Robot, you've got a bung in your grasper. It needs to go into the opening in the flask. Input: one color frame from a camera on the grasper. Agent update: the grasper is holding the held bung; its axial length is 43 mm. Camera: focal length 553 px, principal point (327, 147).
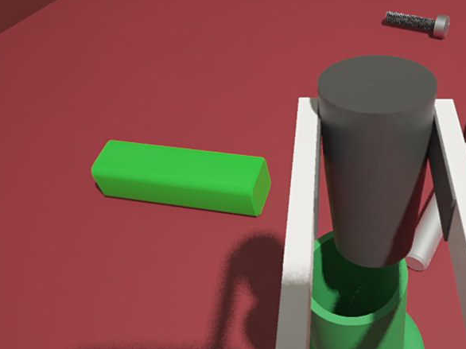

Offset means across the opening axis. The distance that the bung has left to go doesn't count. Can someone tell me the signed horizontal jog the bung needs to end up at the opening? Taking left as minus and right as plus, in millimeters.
-6 mm
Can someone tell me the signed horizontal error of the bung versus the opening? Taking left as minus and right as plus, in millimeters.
+6 mm
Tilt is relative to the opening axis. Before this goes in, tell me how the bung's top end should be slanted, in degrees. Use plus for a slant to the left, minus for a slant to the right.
+3°
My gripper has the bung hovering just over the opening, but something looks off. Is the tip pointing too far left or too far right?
Too far left.
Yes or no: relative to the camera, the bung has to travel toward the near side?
Yes
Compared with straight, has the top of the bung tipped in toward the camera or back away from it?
It has tipped 12 degrees back away from the camera.
